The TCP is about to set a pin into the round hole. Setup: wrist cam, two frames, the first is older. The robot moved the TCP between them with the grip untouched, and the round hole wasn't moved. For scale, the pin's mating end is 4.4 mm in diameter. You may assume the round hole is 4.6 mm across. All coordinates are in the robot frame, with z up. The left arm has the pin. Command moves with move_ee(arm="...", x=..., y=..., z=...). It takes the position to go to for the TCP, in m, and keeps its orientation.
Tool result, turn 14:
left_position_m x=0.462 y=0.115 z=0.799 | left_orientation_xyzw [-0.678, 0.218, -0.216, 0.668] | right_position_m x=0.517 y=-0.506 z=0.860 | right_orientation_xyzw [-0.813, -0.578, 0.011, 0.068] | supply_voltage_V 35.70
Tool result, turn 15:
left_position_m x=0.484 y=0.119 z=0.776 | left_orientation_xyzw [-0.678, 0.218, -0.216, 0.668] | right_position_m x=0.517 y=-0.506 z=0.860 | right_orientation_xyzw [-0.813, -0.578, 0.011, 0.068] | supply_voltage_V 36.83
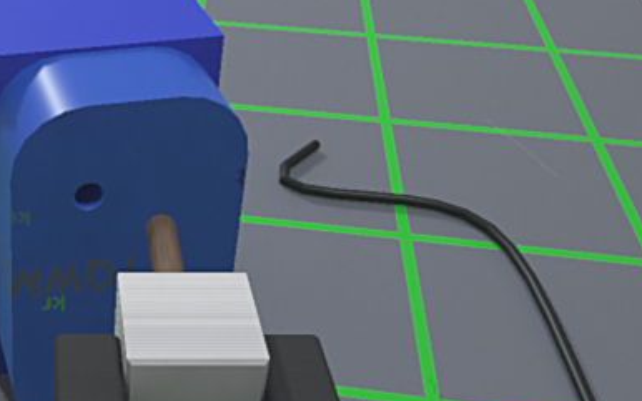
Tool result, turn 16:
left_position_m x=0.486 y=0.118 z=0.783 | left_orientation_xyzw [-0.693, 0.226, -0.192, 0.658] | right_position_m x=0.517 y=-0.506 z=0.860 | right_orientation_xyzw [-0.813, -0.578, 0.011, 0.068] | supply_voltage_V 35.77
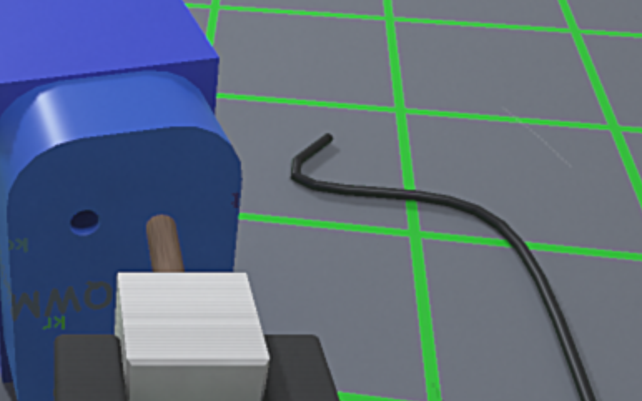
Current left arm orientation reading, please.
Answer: [-0.693, 0.226, -0.192, 0.658]

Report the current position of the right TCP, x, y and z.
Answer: x=0.517 y=-0.506 z=0.860

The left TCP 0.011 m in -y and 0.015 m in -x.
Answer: move_ee(arm="left", x=0.471, y=0.107, z=0.783)
